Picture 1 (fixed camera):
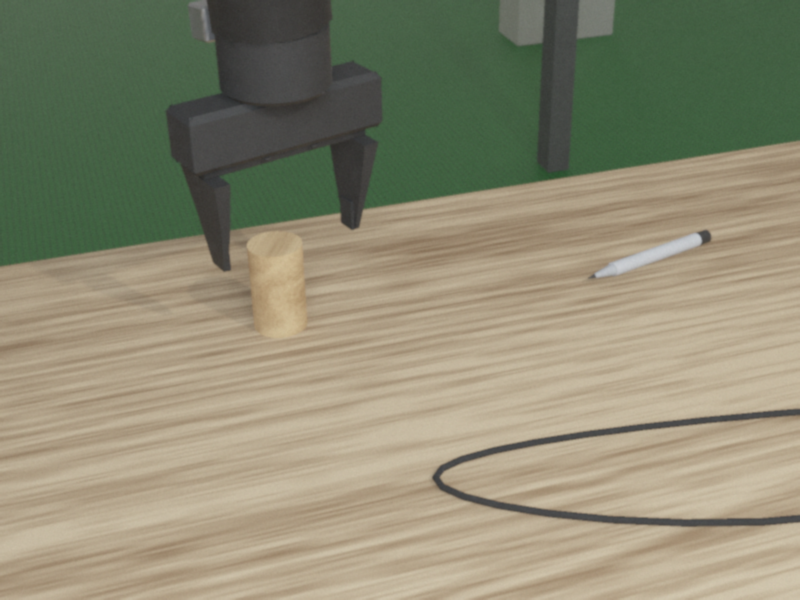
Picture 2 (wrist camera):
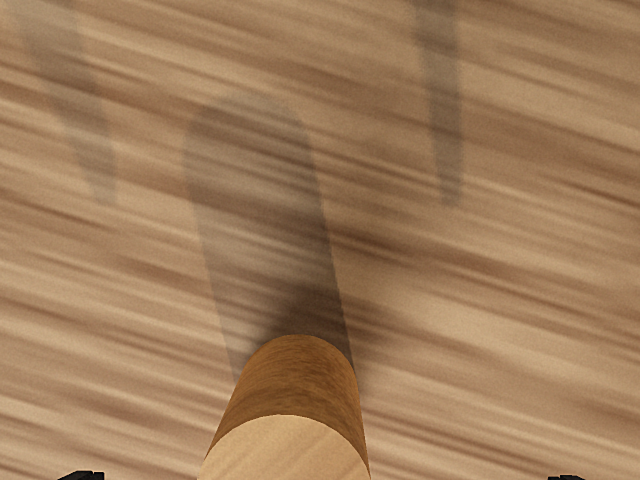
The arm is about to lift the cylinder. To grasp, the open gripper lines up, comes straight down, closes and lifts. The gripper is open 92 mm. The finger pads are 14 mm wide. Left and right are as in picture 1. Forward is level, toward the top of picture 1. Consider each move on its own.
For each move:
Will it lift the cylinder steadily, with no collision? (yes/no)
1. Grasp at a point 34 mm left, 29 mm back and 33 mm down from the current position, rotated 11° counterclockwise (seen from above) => no
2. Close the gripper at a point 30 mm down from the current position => yes
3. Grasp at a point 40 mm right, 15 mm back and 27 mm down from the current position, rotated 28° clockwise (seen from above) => no
